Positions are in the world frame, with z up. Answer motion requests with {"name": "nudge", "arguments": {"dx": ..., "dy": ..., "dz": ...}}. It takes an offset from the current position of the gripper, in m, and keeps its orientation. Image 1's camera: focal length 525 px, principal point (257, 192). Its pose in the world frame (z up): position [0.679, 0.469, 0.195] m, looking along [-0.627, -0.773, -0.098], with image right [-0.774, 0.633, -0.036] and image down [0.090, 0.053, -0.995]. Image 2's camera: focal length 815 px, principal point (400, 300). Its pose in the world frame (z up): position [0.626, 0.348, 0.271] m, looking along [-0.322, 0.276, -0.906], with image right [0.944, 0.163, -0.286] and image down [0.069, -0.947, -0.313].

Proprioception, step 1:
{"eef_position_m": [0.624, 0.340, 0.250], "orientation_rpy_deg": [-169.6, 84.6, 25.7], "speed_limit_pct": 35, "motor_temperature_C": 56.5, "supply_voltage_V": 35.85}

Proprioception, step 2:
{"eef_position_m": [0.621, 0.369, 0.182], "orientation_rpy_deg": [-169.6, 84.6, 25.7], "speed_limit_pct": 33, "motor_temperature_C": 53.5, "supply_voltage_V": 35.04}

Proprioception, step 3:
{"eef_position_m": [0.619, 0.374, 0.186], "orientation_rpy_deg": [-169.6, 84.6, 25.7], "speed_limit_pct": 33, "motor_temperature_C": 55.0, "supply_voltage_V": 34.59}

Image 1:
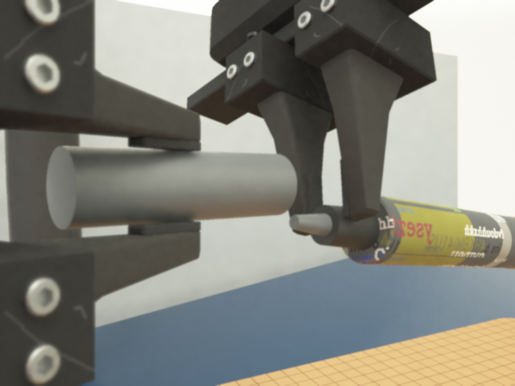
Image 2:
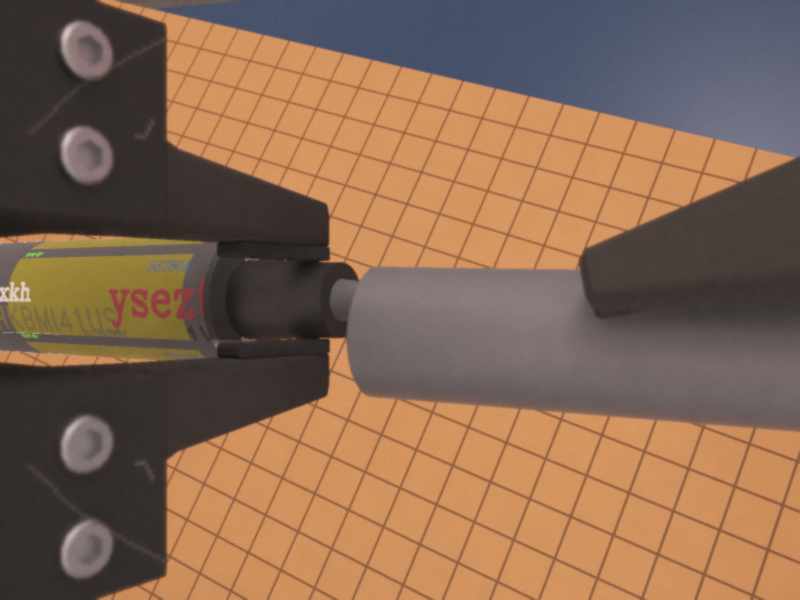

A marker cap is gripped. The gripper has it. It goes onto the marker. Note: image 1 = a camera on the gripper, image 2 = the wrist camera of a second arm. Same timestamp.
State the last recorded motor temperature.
55.0 C
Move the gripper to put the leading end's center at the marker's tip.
{"name": "nudge", "arguments": {"dx": 0.001, "dy": 0.007, "dz": -0.009}}
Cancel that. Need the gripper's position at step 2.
[0.621, 0.369, 0.182]
